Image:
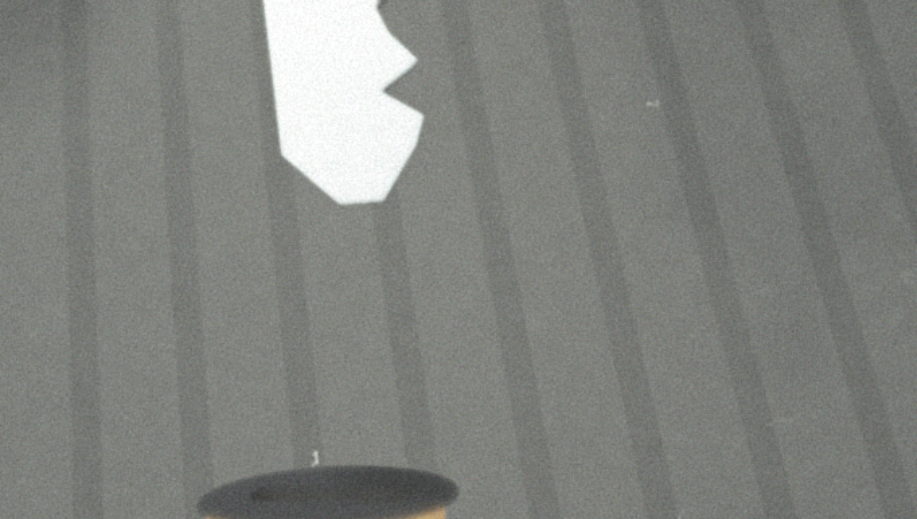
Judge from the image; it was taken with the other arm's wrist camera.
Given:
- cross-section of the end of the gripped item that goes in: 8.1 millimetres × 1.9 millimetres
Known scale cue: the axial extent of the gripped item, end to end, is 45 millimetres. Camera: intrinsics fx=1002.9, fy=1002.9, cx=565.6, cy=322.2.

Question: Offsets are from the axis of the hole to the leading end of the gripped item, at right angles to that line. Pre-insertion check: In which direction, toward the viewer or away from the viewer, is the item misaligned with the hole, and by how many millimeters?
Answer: Away from the viewer, 3.6 mm
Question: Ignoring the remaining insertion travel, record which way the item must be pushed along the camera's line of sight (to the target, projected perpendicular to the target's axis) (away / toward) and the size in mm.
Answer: Toward, 3.6 mm
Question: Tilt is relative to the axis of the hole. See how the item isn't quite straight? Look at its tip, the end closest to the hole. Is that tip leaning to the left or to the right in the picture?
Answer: Right
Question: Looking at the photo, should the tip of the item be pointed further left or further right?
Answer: It should be pointed further left.
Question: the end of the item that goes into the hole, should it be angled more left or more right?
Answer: left
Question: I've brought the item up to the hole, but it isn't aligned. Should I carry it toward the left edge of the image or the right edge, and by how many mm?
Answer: The left edge, 2.0 mm
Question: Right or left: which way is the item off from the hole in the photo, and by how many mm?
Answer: Right, 2.0 mm
